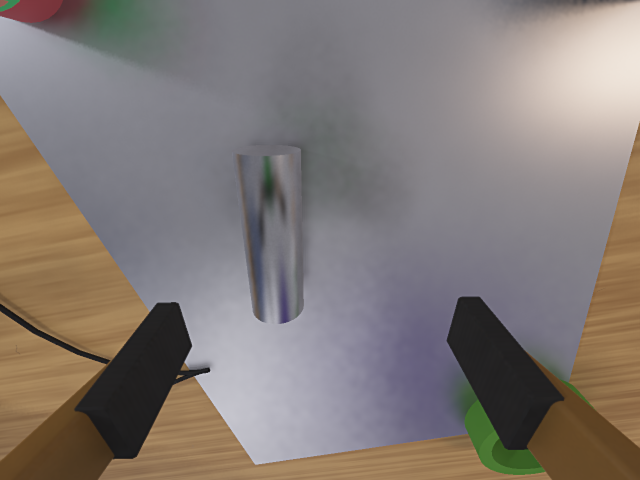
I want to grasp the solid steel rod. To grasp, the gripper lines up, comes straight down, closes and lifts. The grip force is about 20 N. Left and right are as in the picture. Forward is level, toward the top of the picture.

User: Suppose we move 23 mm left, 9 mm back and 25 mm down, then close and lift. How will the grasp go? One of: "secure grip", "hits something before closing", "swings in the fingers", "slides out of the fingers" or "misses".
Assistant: misses

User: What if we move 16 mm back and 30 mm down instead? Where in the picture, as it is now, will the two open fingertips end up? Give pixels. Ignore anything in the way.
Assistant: [219, 304] and [417, 300]

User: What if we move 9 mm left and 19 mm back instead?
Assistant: [173, 360] and [417, 355]
